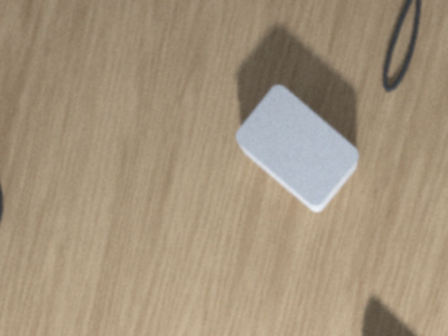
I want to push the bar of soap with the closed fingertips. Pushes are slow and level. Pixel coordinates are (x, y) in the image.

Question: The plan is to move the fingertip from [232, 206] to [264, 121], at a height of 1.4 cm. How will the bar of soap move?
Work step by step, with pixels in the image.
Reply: In the image, it goes mostly up.
The center of mass is at [298, 151].
The push's line passes left of the center of mass.
Pushing up, left of the center of mass, turns it clockwise.
Answer: It slides, and turns clockwise by about 40° (seen from above).
